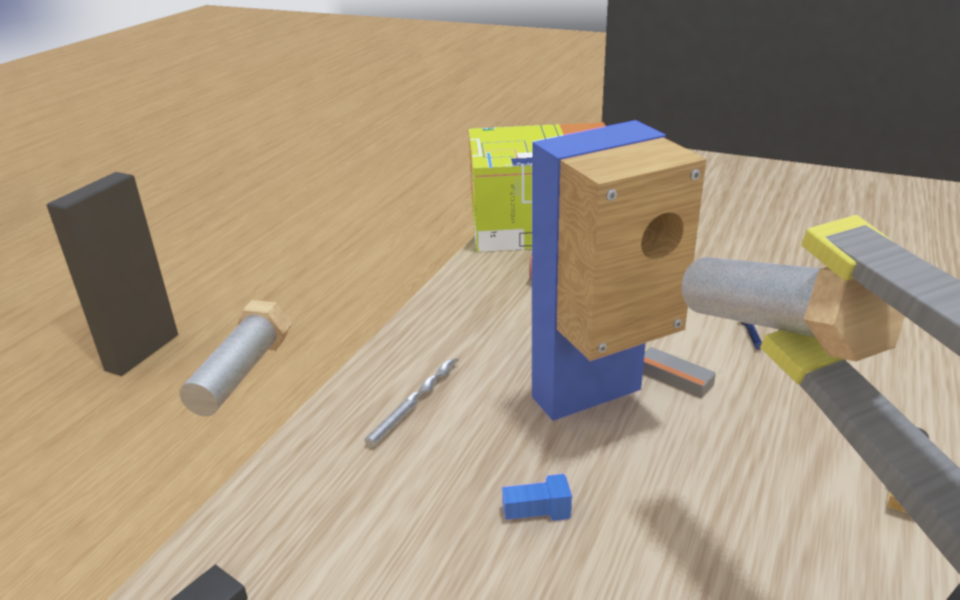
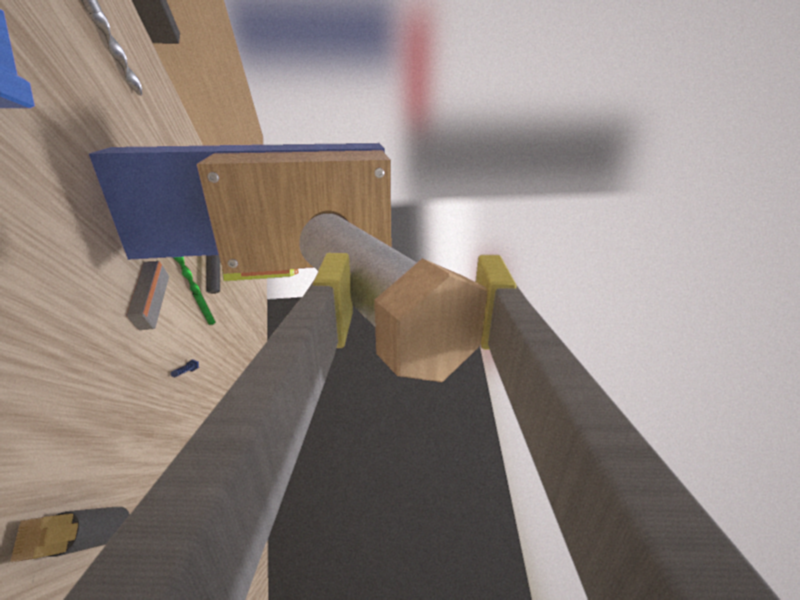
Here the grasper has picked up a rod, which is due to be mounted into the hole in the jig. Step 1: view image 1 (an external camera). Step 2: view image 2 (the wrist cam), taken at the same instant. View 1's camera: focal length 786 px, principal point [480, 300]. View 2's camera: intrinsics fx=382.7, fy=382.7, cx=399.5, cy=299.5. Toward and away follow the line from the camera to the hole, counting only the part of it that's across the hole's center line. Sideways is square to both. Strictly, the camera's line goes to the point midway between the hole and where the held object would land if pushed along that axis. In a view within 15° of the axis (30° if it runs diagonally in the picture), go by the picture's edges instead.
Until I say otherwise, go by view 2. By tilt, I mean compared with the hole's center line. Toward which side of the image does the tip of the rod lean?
Left

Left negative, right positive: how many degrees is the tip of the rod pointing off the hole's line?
-22°

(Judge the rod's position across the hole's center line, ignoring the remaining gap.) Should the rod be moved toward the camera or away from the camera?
away from the camera

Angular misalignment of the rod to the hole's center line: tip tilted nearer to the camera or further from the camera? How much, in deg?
further, 3°

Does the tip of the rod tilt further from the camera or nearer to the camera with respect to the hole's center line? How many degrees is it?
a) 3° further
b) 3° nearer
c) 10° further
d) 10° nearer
a
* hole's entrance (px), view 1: [662, 236]
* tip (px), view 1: [705, 285]
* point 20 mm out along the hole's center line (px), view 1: [693, 256]
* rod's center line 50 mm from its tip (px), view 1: [806, 300]
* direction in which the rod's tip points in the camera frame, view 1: [-0.37, -0.11, 0.92]
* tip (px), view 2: [326, 241]
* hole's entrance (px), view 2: [329, 232]
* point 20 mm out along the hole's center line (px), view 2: [329, 247]
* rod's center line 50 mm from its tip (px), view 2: [392, 291]
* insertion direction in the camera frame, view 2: [-0.17, -0.48, 0.86]
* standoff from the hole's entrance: 39.4 mm
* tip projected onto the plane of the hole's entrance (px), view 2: [326, 212]
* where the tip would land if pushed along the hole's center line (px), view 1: [642, 242]

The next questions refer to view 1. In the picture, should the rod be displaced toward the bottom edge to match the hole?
No
